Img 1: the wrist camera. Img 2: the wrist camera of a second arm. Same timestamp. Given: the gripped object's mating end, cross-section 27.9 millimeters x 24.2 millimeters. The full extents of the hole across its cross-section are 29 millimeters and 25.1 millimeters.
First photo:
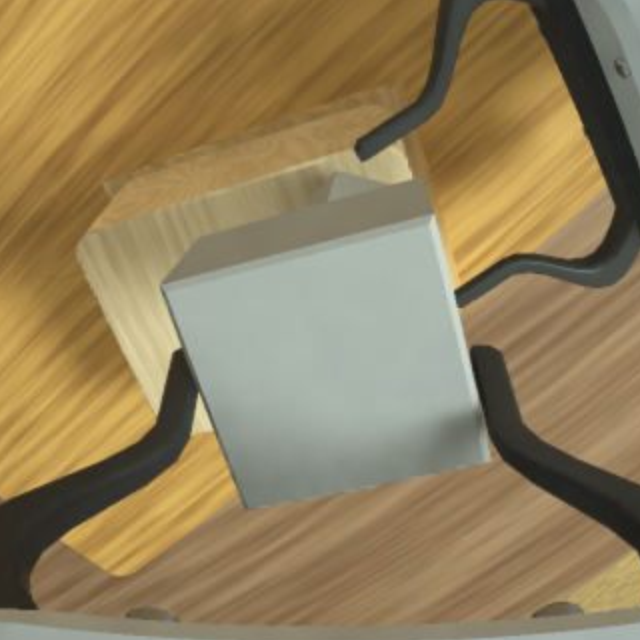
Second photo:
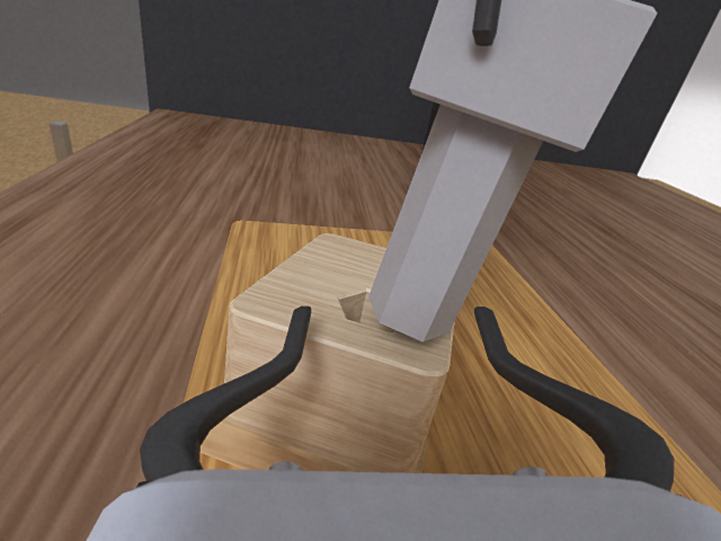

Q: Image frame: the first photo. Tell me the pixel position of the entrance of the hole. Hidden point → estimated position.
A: (322, 263)

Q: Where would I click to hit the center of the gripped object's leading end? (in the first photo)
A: (351, 223)

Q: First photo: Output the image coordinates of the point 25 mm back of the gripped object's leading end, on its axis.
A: (348, 251)

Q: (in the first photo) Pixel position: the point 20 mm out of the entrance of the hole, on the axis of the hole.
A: (319, 297)

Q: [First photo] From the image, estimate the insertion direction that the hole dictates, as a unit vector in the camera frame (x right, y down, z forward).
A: [0.08, -0.44, 0.90]

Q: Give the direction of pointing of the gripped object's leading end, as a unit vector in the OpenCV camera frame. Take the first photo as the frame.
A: [0.12, -0.32, 0.94]

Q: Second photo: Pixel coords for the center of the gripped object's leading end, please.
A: (408, 314)

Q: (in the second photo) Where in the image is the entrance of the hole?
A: (377, 308)

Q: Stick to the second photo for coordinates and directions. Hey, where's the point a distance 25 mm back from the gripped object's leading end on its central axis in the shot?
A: (437, 245)

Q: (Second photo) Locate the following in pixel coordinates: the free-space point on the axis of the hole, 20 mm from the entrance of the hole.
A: (389, 257)

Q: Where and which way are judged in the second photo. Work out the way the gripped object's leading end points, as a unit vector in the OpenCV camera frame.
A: [-0.30, 0.86, 0.41]

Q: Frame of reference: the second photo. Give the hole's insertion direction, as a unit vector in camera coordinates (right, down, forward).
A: [-0.18, 0.90, 0.39]

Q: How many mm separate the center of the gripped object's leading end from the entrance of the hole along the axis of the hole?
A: 7.2 mm

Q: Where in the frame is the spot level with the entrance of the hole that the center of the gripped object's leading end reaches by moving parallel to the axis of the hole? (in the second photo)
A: (402, 333)

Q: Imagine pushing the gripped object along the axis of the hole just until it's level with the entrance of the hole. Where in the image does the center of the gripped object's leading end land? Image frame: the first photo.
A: (351, 212)

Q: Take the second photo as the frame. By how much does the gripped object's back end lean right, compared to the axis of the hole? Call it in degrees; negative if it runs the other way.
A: +7

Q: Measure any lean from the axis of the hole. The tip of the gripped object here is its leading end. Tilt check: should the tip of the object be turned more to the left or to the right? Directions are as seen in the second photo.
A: right

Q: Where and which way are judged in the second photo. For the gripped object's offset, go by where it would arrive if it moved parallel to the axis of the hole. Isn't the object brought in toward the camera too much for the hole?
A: Yes

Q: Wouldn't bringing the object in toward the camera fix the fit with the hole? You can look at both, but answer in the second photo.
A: No

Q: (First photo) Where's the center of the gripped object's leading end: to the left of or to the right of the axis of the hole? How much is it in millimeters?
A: right, 7.4 mm

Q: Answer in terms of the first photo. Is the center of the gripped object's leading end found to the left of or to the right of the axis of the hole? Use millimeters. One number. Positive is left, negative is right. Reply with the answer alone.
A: -7.4
